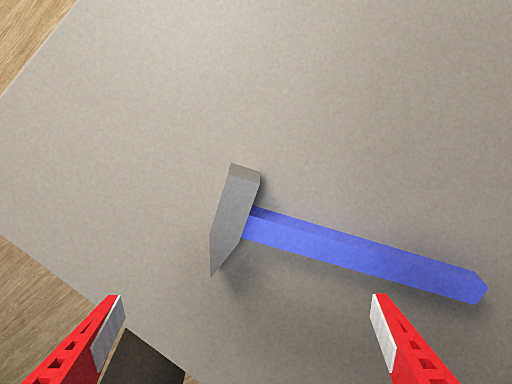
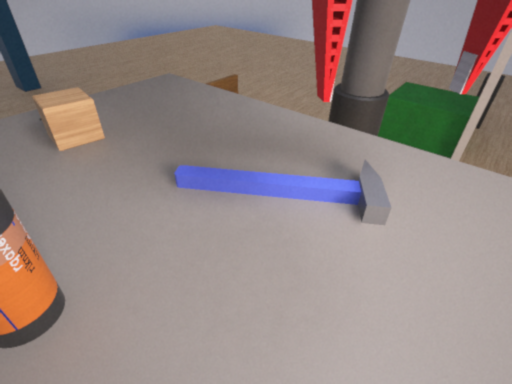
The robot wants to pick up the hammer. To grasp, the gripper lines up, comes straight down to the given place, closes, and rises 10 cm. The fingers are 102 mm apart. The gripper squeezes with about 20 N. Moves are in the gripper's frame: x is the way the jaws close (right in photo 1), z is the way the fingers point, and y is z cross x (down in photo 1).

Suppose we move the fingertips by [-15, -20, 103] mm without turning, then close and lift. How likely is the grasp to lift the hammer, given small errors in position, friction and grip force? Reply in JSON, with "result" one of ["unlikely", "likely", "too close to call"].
{"result": "too close to call"}

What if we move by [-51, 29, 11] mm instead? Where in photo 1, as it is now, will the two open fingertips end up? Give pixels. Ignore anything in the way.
[38, 336] and [249, 336]

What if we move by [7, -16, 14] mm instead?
[144, 255] and [383, 252]

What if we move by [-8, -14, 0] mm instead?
[98, 278] and [355, 276]

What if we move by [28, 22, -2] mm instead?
[193, 350] and [432, 350]
